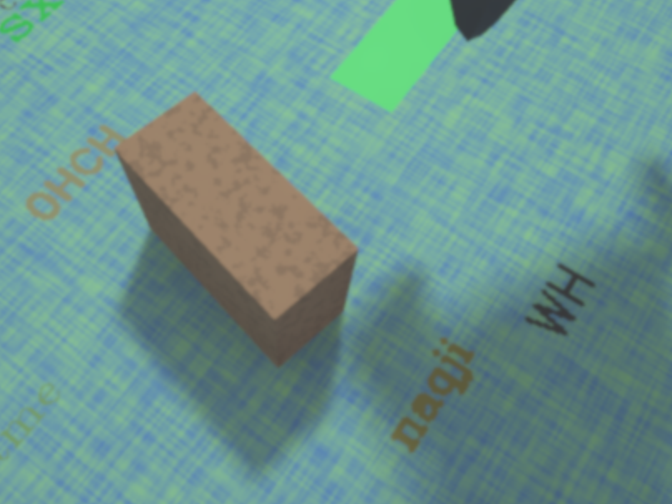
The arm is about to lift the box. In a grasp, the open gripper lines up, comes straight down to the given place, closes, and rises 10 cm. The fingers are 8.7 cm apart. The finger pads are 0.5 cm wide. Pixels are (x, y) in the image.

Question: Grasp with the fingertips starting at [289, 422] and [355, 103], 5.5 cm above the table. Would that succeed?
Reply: No
